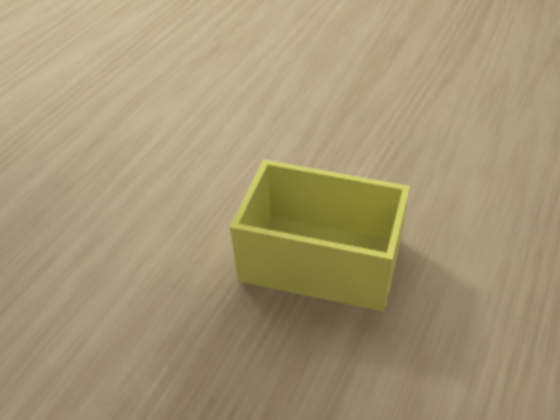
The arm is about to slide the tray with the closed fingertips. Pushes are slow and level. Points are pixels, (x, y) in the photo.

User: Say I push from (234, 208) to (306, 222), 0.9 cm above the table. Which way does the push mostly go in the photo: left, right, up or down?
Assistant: right

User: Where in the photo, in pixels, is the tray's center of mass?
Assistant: (322, 239)

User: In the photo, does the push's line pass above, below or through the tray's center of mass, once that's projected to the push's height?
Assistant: Above it

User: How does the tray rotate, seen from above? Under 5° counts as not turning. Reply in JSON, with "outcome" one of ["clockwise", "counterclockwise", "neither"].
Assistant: {"outcome": "clockwise"}
